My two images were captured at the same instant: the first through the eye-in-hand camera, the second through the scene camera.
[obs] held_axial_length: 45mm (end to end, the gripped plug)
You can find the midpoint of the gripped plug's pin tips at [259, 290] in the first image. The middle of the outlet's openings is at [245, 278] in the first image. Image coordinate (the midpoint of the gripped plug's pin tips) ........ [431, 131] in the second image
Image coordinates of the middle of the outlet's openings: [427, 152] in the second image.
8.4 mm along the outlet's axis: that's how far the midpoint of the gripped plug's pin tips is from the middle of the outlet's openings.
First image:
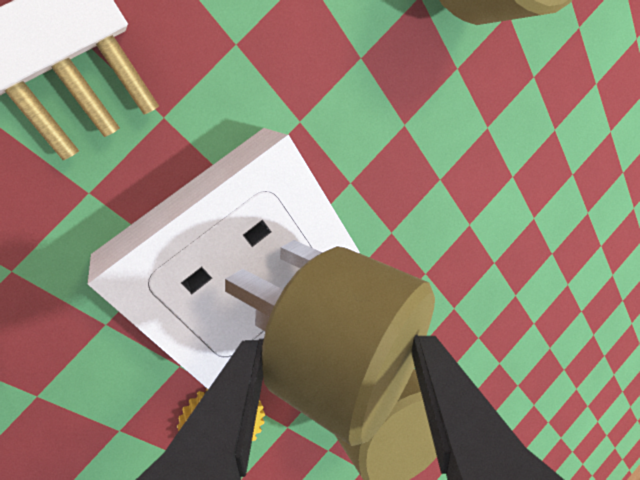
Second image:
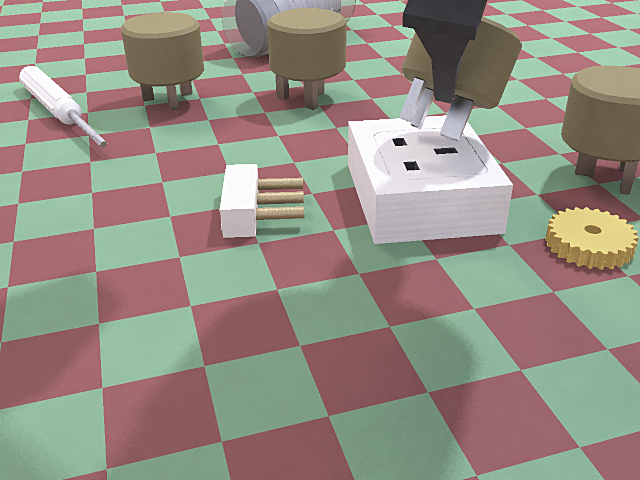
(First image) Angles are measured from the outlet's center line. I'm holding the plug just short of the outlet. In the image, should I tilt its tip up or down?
Down

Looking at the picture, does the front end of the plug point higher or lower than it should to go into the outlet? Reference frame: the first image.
higher

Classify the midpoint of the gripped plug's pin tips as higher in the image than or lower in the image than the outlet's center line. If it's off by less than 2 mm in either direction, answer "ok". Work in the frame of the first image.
ok

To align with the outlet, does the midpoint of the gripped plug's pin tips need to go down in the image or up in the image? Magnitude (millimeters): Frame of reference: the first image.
up, 0.5 mm

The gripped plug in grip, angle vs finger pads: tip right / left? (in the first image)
left

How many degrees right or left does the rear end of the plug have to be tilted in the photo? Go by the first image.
30.4° left.

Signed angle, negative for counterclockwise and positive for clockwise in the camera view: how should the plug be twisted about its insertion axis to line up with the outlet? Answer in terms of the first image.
-31.1°

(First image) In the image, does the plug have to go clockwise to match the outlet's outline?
No.
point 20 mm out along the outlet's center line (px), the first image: [266, 308]
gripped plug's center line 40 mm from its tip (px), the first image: [382, 356]
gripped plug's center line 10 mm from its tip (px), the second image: [441, 108]
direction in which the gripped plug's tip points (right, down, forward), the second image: [-0.35, 0.92, 0.15]
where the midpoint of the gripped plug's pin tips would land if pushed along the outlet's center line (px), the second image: [430, 150]
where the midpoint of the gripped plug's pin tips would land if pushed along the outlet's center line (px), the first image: [251, 278]

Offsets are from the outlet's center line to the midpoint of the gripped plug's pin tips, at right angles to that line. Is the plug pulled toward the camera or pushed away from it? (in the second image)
pushed
